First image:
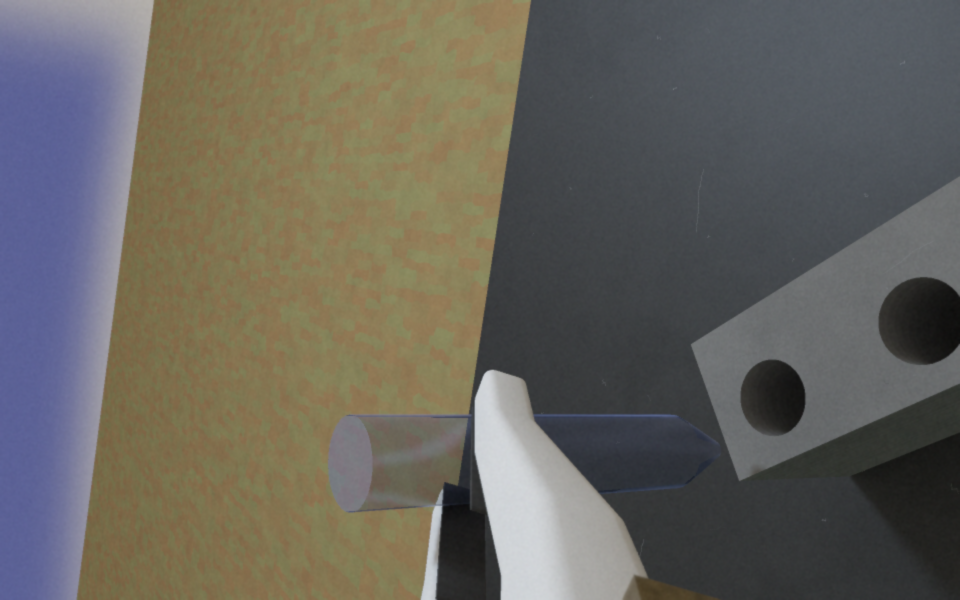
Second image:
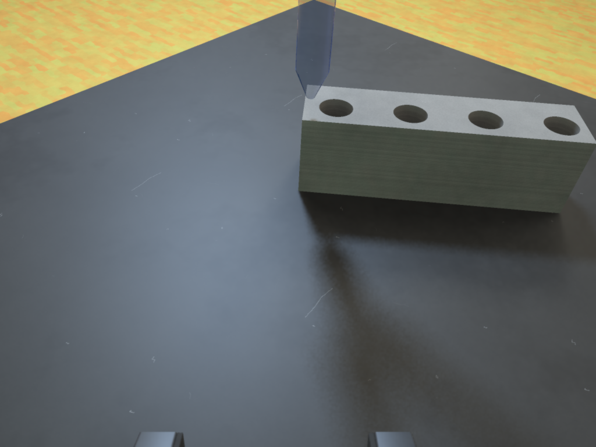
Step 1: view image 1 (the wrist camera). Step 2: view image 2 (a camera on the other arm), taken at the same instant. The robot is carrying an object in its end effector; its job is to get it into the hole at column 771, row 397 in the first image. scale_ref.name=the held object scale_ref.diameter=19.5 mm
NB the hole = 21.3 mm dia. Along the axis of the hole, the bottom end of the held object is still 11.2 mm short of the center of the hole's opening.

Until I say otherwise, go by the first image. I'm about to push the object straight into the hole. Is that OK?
Not yet. Shift the object 15 mm toward the top of the picture and 11 mm nearer to the camera. Then push it straight in.
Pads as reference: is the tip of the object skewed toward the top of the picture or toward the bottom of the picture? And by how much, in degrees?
0 degrees
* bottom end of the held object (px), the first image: (714, 449)
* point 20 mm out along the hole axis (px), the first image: (724, 395)
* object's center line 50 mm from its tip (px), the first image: (581, 454)
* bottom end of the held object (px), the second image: (310, 97)
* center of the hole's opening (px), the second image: (336, 107)
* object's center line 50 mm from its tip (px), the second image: (316, 12)
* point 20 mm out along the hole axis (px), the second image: (339, 78)
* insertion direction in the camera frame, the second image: [-0.04, 0.72, 0.69]
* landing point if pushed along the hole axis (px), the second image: (309, 113)
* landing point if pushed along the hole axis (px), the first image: (739, 449)
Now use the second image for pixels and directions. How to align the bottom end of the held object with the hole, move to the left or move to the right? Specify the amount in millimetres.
right, 16 mm
